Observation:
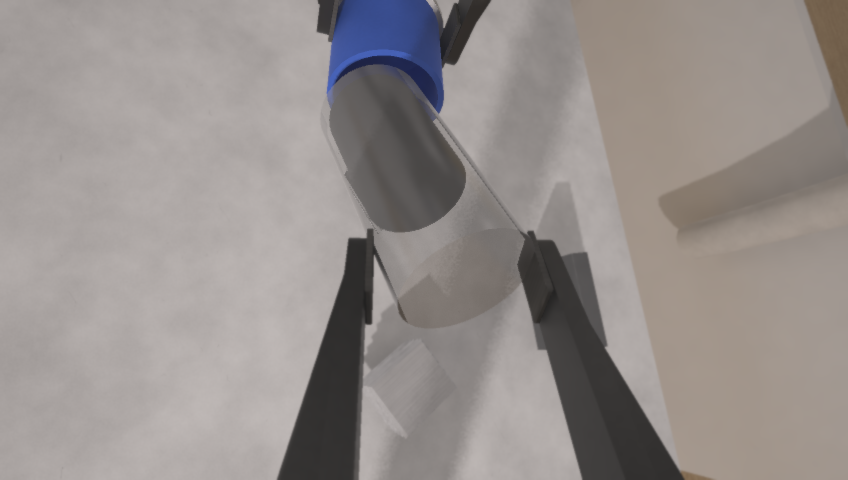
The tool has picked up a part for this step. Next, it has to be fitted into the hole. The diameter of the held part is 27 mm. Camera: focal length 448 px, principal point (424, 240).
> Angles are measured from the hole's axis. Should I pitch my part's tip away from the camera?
No.

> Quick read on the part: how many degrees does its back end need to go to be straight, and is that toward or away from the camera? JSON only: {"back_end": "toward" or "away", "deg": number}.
{"back_end": "away", "deg": 14}

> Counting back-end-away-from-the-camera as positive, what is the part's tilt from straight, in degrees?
-14 degrees

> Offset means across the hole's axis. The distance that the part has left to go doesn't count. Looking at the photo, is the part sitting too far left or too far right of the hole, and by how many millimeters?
Too far left, 3.7 mm

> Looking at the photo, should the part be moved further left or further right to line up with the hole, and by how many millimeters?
Further right, 3.7 mm

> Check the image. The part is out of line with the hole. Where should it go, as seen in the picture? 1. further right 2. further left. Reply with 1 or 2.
1

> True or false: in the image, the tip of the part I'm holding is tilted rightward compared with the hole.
False

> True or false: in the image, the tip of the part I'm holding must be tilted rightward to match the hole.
True

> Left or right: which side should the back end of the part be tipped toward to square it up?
Left

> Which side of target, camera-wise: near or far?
Near.

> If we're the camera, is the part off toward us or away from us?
toward us
